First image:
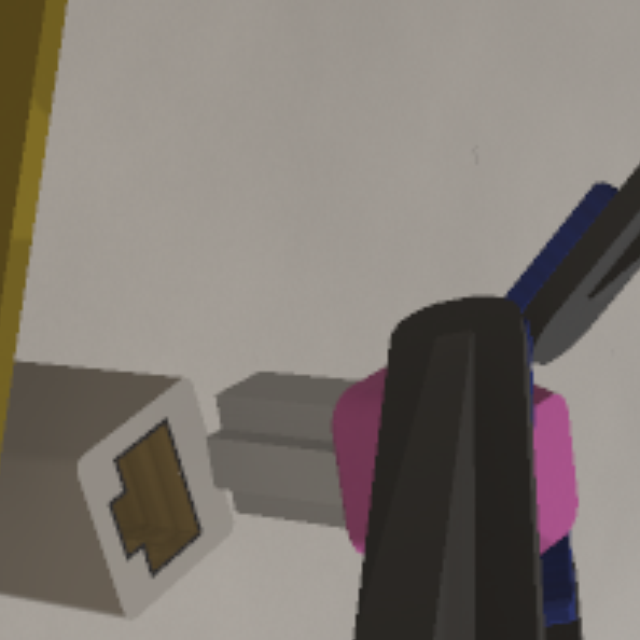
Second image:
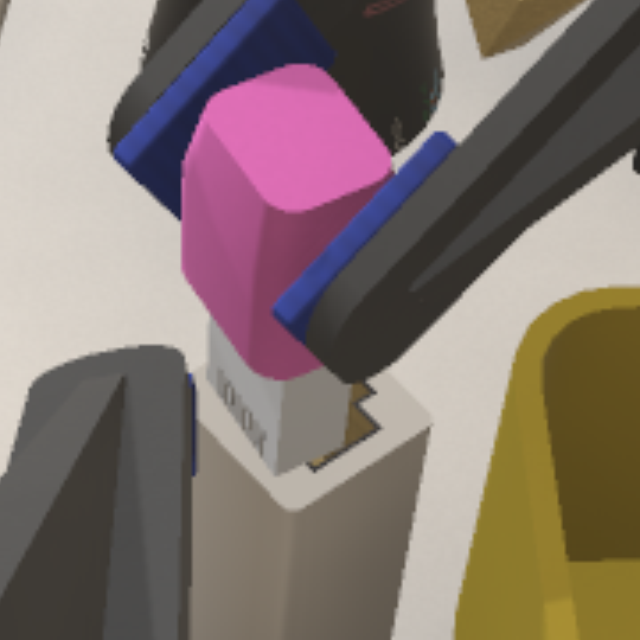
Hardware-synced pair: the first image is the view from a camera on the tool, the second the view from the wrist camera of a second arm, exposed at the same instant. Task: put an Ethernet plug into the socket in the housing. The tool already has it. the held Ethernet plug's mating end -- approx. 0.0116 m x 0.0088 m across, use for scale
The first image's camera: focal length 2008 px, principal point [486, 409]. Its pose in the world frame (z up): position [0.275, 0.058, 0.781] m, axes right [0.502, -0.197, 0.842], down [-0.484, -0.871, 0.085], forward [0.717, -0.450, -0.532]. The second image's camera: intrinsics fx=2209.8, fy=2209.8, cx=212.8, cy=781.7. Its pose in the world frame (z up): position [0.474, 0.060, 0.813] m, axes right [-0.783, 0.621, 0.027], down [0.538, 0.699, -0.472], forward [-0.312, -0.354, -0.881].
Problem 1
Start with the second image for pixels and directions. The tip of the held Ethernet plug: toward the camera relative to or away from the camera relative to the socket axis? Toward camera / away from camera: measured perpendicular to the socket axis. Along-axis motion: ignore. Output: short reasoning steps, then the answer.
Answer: The second image: leading end at [274, 414], socket at [302, 403]
The first image: leading end at [245, 441], socket at [159, 497]
Let g be the gap along the axis, d the offset away from the second image's camera, and s the offset to the right in the second image
s ≈ -2.3 mm
In the second image it looks -1.1 mm out along the axis: 0.62 g + 0.79 d + 0.01 s = -1.1
In the first image it looks 7.1 mm out along the axis: 0.75 g - 0.08 d - 0.65 s = 7.1
Solving: g = 6.8 mm, d = -6.7 mm
=> Toward
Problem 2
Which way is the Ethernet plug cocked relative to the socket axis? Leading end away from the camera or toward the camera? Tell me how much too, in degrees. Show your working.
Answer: If it were straight, the Ethernet plug would be seen about 38° from end-on
It's seen about 38° from end-on
Its rear end leans 38 - 38 = 0°
=> 0°
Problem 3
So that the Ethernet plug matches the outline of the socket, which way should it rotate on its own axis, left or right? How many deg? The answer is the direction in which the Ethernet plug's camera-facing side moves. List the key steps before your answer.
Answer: Across its leading end, its midline runs from [228, 434] to [319, 395]
Matched to the socket, that would run from [233, 440] to [314, 389]
So it's rolled about 9° left
=> Right, 9°
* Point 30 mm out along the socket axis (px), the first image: [425, 535]
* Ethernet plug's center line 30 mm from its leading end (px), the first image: [521, 474]
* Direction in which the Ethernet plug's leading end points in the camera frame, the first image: [-0.84, -0.08, 0.53]
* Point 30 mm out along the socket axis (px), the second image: [326, 159]
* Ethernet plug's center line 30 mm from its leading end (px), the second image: [295, 158]
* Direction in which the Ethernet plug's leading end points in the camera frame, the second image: [-0.03, 0.47, 0.88]
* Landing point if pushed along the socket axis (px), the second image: [270, 462]
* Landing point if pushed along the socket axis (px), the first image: [190, 434]
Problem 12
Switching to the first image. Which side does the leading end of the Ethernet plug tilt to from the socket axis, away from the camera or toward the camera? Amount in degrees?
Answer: 0°
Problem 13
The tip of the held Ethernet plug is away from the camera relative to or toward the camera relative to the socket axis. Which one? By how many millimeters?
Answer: Away, 3.2 mm
